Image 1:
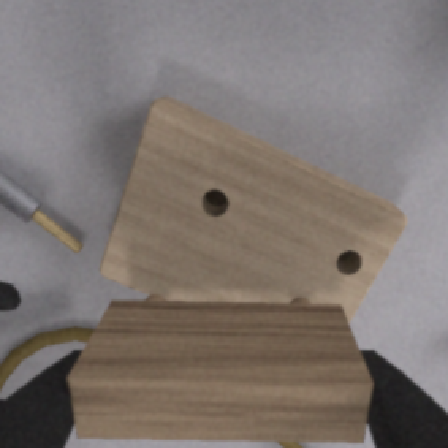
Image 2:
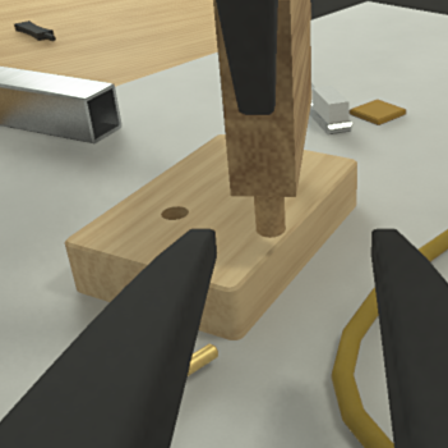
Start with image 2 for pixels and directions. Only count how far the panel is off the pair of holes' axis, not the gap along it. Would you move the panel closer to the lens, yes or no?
No
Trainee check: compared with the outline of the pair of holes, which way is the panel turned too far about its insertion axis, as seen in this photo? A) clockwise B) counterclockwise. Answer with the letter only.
B
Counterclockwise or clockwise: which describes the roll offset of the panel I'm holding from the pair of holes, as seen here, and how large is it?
Counterclockwise, 22°.
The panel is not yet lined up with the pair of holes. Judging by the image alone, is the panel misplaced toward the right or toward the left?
Toward the right
